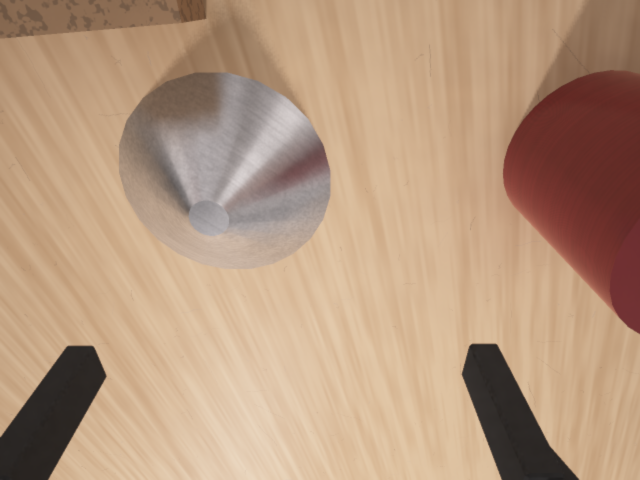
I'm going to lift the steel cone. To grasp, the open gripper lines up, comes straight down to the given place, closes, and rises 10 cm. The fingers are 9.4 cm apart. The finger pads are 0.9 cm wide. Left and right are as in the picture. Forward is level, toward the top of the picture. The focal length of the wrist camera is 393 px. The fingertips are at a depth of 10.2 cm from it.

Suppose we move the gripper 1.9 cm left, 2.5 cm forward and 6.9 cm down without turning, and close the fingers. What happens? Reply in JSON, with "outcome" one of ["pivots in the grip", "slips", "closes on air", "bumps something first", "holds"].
{"outcome": "slips"}
